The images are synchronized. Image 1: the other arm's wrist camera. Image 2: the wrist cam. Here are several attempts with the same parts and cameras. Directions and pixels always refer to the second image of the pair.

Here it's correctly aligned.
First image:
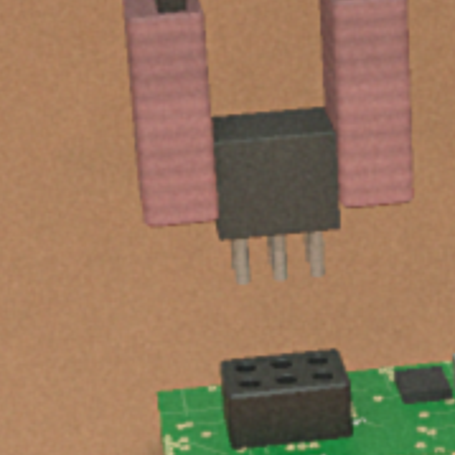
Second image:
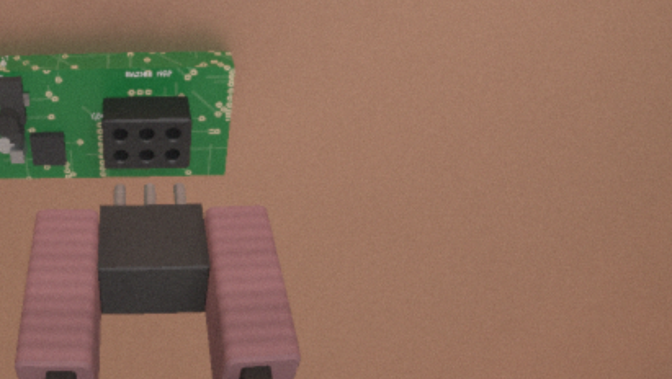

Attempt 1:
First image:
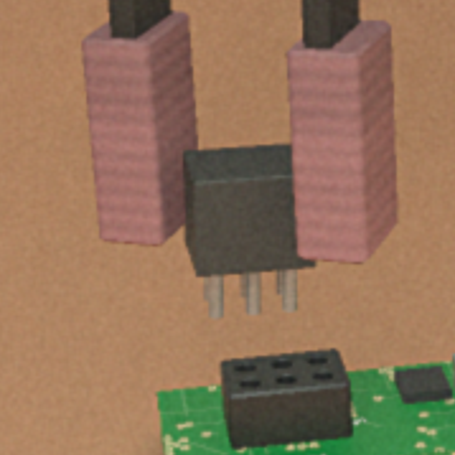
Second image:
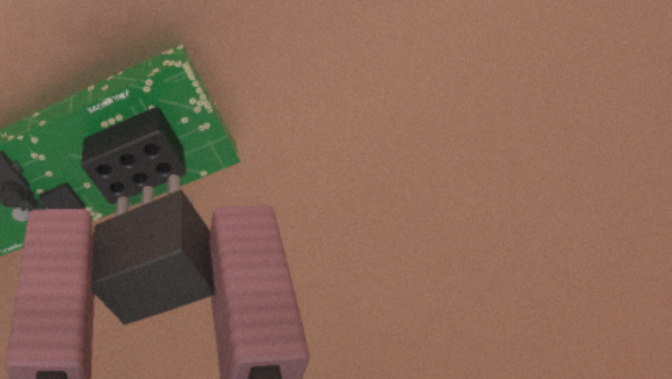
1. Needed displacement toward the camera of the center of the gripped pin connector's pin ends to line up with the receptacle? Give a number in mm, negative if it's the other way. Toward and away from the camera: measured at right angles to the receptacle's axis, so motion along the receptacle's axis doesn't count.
-1.9
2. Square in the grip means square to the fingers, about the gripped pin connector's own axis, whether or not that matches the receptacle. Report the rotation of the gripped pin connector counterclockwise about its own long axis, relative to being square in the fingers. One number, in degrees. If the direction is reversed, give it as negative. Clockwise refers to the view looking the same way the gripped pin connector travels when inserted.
30
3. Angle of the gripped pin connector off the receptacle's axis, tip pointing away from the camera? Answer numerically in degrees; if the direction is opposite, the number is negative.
2
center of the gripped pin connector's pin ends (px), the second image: [155, 200]
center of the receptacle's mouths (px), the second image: [134, 170]
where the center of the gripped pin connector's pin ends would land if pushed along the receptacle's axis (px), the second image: [153, 161]

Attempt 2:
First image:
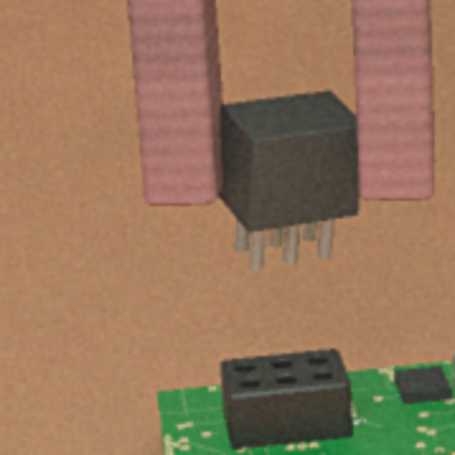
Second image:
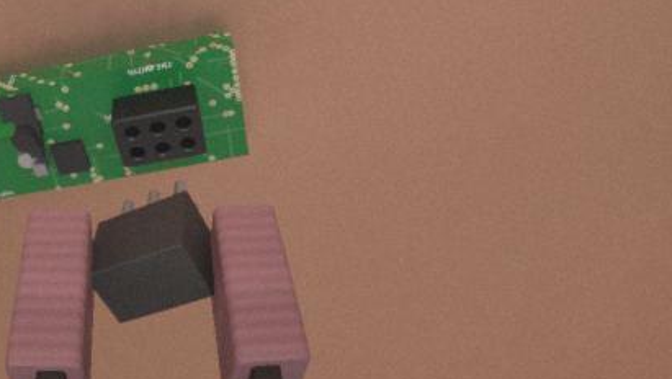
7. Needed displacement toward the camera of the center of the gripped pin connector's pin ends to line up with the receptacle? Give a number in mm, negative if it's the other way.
1.7
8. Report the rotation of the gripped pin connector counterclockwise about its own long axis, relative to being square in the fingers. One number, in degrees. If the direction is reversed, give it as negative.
28
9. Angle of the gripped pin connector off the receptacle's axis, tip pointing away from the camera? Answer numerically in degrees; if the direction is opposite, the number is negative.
8
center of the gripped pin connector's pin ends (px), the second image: [161, 205]
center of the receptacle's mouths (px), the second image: [160, 138]
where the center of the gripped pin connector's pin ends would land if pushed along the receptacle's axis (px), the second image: [157, 146]

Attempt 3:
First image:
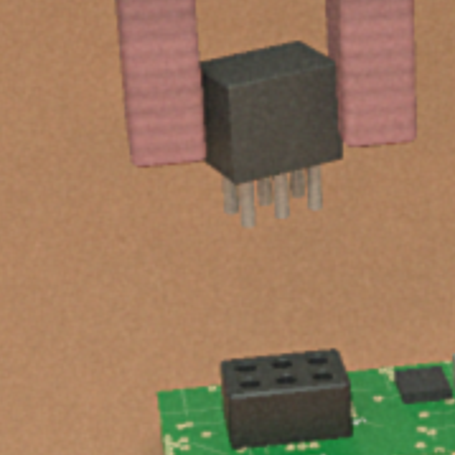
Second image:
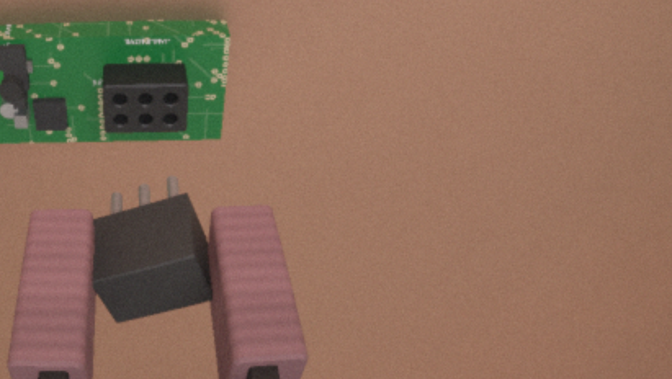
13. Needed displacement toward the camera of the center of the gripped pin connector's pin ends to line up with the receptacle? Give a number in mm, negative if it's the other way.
1.8
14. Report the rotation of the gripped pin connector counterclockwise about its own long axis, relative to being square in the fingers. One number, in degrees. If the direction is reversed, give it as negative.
20
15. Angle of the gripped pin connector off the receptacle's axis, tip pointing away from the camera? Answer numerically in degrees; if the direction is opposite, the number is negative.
3
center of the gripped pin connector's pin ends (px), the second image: [149, 198]
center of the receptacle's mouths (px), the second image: [145, 110]
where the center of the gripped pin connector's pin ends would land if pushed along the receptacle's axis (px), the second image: [145, 117]

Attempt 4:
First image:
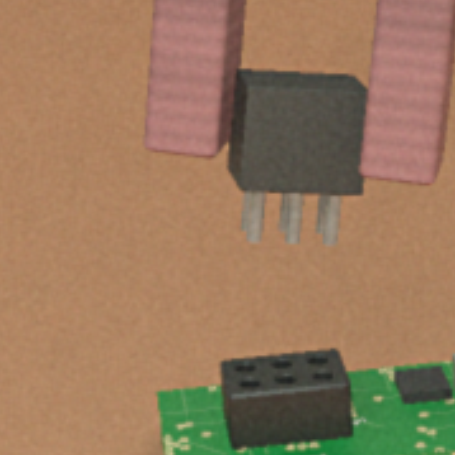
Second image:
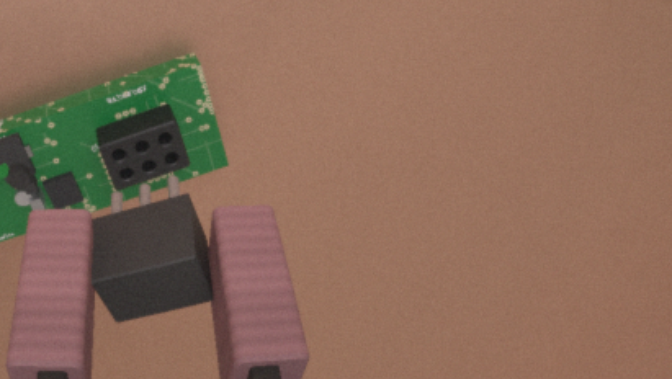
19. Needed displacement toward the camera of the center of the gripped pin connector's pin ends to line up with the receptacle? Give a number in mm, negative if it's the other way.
-5.6
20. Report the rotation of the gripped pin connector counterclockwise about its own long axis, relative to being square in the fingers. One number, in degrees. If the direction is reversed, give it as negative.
19
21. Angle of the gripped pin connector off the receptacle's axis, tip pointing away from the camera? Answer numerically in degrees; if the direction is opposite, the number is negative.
-6
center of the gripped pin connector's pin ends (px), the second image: [149, 198]
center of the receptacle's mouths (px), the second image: [145, 157]
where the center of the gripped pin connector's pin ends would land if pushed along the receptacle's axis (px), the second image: [132, 136]
